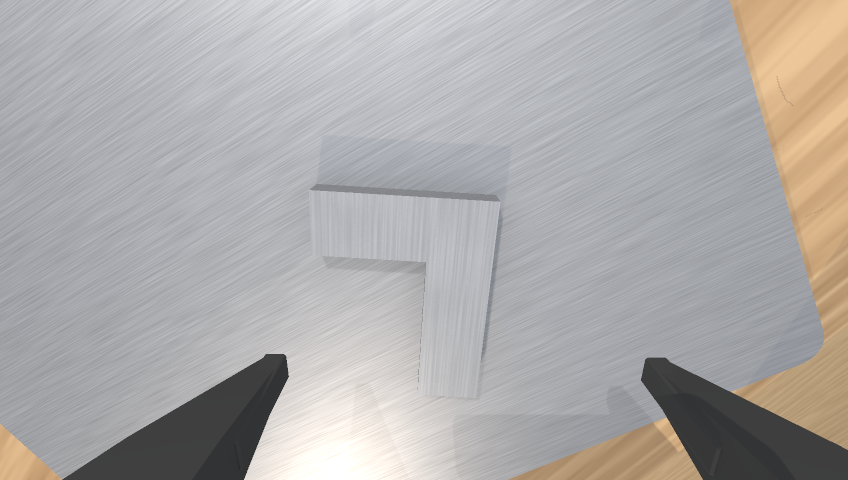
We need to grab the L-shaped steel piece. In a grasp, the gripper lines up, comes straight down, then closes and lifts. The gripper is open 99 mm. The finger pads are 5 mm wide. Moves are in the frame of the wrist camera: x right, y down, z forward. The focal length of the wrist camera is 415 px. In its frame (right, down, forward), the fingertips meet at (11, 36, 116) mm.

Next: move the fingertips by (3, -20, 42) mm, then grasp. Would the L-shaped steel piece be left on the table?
No.
